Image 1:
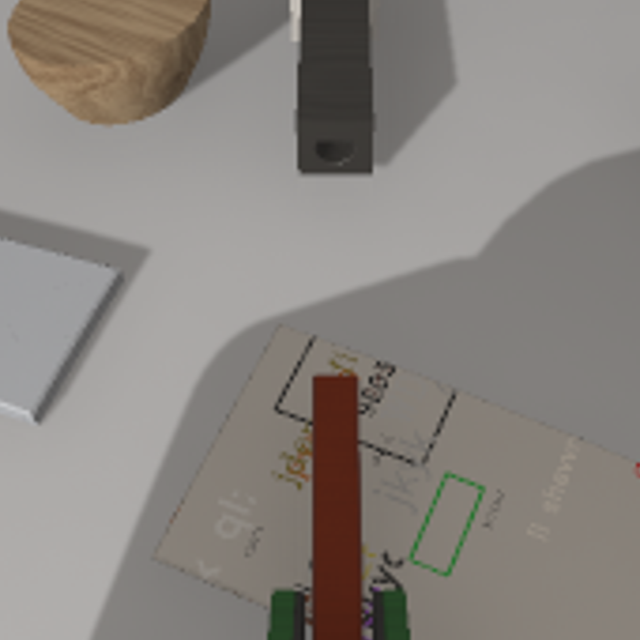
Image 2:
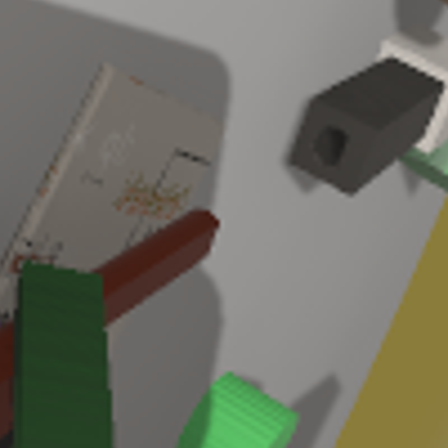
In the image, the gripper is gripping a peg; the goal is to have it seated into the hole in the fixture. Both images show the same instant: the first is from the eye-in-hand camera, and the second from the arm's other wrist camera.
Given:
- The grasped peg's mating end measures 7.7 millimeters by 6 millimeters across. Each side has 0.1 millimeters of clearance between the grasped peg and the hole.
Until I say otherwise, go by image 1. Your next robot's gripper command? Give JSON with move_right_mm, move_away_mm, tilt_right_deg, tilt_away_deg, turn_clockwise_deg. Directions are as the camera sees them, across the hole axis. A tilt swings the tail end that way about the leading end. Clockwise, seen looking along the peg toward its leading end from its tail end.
{"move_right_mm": 0.0, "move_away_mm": 0.1, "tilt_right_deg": 0, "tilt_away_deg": 0, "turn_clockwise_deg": 0}
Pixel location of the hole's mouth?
(335, 149)
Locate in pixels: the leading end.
(335, 381)
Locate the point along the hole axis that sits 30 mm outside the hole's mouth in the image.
(335, 267)
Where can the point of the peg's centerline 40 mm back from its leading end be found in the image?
(337, 618)
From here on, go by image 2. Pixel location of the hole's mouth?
(331, 147)
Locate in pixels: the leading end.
(202, 232)
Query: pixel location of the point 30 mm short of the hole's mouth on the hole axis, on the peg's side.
(267, 189)
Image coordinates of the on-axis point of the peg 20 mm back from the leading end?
(132, 278)
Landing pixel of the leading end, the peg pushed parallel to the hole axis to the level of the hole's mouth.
(332, 147)
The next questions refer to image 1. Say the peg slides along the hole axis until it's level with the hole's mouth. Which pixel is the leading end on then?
(335, 149)
